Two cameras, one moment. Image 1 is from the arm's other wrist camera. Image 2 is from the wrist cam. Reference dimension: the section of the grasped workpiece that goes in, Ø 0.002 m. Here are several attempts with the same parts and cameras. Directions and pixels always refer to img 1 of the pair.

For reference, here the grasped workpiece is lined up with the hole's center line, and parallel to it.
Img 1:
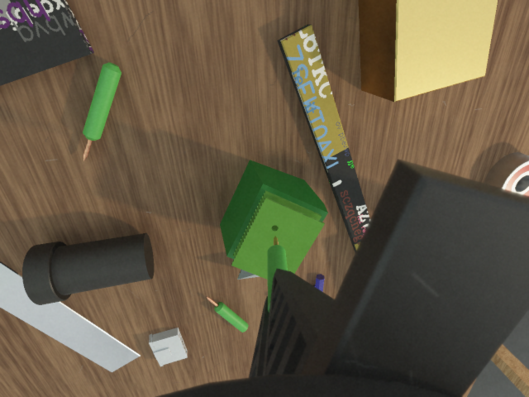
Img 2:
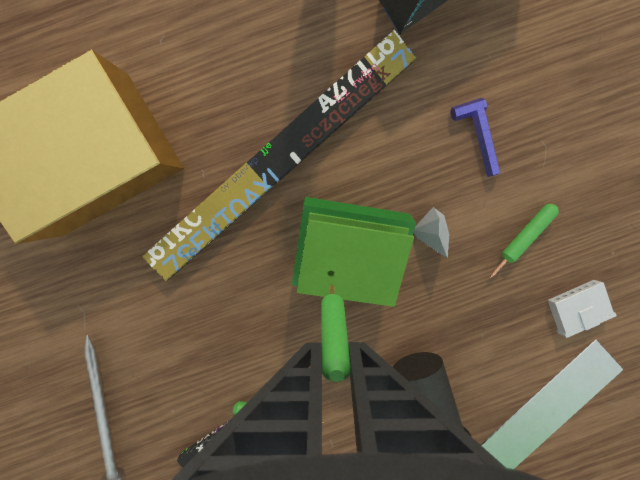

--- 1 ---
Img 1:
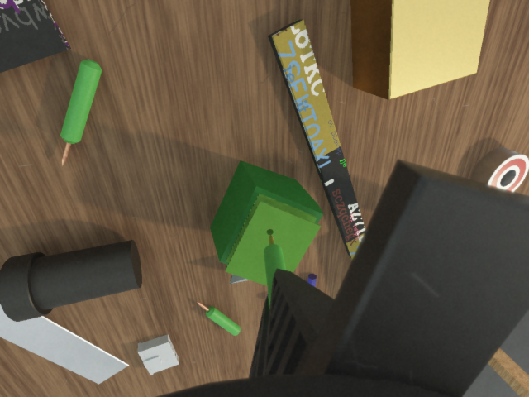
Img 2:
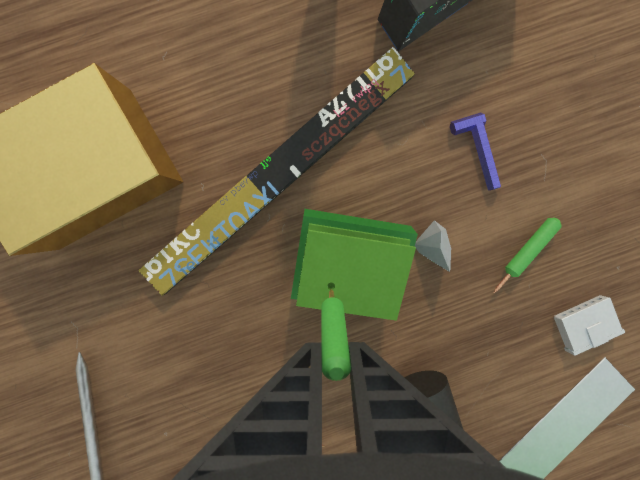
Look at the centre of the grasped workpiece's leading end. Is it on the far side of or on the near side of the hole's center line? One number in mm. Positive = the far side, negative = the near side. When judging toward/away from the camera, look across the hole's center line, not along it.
0
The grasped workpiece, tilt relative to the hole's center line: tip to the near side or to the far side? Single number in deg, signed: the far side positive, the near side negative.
-0.1
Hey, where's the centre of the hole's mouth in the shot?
(269, 232)
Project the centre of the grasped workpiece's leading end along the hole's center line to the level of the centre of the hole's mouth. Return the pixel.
(269, 232)
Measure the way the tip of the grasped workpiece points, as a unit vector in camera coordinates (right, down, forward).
[-0.07, -0.40, 0.91]

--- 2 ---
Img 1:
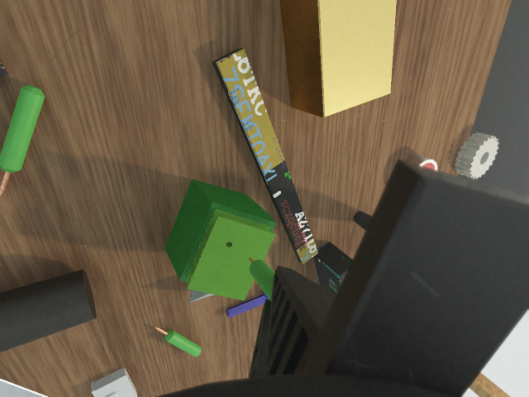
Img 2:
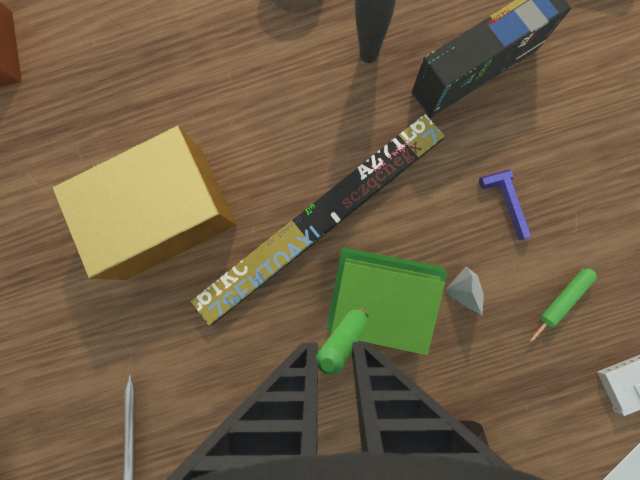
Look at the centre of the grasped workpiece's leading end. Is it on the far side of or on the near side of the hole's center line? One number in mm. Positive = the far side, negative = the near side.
4
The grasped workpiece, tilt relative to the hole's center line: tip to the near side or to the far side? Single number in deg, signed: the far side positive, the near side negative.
9.8
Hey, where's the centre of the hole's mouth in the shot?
(229, 244)
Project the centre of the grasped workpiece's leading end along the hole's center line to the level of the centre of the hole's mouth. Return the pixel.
(243, 246)
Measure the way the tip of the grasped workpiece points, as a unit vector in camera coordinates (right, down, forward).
[-0.32, -0.14, 0.94]
